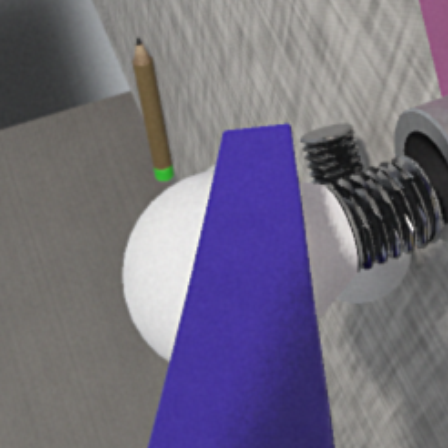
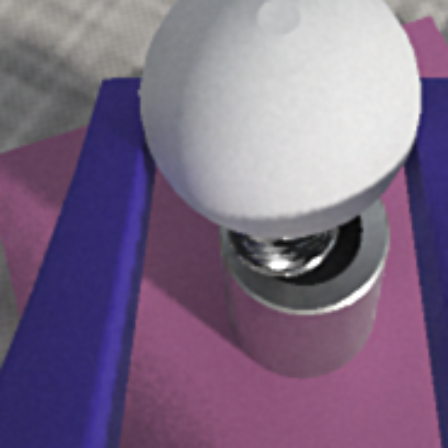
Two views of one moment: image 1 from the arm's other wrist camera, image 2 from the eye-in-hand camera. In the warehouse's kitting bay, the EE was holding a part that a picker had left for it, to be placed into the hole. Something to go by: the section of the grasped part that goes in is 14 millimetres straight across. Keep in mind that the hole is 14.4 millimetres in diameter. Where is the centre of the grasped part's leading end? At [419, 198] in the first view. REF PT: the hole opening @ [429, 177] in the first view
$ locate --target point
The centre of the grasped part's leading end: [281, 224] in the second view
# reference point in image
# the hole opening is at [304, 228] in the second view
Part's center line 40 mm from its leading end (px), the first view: [162, 295]
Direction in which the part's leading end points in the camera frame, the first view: [0.91, -0.30, 0.28]
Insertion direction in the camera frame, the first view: [0.91, -0.30, 0.30]
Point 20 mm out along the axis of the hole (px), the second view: [307, 154]
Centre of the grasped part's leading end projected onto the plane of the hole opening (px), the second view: [281, 231]
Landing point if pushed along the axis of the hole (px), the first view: [431, 194]
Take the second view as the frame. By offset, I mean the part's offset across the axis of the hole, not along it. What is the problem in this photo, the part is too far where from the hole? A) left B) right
A
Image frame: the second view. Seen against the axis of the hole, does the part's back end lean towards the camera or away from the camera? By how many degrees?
Away, 1°
